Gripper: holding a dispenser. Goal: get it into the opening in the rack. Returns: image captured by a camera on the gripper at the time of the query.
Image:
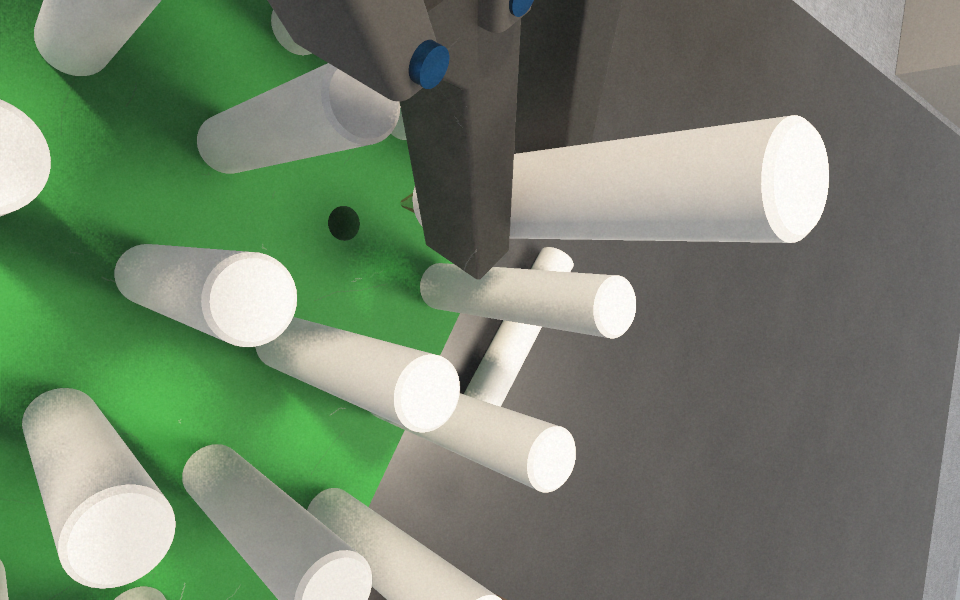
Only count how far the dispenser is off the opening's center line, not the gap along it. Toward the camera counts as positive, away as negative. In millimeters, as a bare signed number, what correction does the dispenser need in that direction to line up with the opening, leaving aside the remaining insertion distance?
-9

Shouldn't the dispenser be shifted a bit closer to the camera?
No

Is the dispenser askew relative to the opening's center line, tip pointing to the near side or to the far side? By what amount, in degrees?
0.0°

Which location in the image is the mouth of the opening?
[344, 223]

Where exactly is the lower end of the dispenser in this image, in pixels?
[404, 203]

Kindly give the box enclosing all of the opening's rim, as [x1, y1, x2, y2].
[328, 205, 359, 240]

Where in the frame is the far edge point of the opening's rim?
[359, 222]

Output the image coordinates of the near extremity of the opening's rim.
[328, 224]

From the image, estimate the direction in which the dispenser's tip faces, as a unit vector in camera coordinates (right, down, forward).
[-0.61, -0.08, 0.79]

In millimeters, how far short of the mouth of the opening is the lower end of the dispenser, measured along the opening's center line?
51 mm

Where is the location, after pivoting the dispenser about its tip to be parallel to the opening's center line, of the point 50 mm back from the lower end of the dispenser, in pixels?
[551, 194]

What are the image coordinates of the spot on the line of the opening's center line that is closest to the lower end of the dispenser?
[437, 221]

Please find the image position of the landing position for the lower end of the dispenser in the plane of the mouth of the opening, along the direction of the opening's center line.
[314, 208]
